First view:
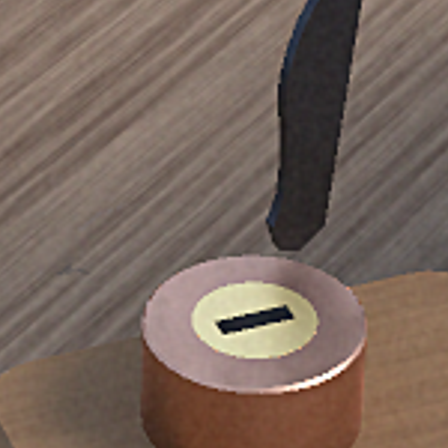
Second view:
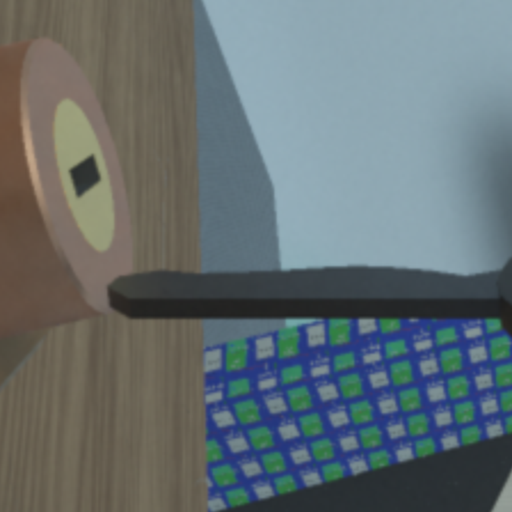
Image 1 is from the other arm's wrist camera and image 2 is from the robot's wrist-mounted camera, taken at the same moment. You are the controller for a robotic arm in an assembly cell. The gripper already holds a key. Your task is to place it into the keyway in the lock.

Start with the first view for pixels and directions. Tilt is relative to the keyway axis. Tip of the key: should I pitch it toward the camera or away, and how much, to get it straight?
Away, 15°
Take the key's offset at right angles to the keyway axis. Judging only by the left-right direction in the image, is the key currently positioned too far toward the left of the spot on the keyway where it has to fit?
No
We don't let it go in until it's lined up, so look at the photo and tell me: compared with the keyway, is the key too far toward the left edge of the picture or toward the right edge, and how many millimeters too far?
Toward the right edge, 3 mm
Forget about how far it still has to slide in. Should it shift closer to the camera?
Yes
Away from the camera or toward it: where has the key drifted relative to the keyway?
Away from it
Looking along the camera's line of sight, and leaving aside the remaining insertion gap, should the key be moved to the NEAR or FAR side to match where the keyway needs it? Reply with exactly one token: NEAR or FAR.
NEAR
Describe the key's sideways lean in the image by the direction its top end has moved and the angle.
Right, 6°
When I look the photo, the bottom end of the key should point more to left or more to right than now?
right
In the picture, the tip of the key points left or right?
left
